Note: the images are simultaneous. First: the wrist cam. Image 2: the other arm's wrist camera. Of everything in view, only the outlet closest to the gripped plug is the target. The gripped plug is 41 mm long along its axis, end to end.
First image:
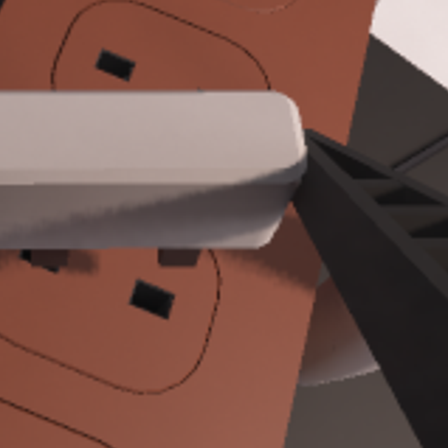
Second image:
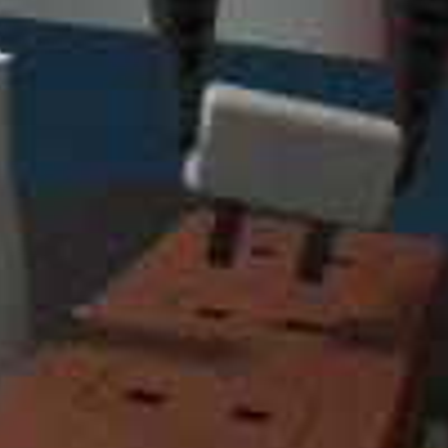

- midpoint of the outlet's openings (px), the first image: (97, 276)
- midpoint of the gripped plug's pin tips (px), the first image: (112, 257)
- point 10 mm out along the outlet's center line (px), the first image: (111, 256)
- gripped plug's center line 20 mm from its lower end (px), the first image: (122, 203)
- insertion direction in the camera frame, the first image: [-0.18, 0.46, 0.87]
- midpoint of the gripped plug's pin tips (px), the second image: (262, 272)
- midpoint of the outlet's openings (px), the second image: (258, 319)
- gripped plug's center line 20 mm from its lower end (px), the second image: (283, 195)
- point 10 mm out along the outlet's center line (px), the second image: (260, 281)
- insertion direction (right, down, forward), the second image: [-0.03, 0.98, 0.20]
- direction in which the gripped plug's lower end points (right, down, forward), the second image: [-0.22, 0.94, 0.26]
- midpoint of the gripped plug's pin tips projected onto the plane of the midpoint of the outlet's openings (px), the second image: (260, 318)
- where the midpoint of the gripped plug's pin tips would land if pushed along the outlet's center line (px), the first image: (95, 280)
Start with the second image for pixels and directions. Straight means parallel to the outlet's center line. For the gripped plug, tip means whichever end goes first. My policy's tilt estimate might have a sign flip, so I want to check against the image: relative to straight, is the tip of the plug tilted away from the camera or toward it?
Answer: The tip is tilted away from the camera.
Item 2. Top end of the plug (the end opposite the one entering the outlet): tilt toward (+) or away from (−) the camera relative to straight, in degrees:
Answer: 2°
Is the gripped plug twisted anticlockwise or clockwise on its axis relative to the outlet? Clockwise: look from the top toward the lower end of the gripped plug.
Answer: anticlockwise
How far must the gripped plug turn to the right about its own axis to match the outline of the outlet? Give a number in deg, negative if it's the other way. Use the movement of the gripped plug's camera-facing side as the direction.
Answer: -20
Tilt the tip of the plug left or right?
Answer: Right
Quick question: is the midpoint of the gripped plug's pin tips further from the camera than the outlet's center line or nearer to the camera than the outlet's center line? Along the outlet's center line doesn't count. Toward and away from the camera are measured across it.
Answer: further
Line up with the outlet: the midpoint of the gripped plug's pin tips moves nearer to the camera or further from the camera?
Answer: nearer
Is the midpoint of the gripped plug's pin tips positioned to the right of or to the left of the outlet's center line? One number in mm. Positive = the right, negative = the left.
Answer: 0.4
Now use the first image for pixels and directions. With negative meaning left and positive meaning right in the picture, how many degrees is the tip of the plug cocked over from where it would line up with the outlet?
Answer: 11°
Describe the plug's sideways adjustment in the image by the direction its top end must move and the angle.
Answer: Right, 11°
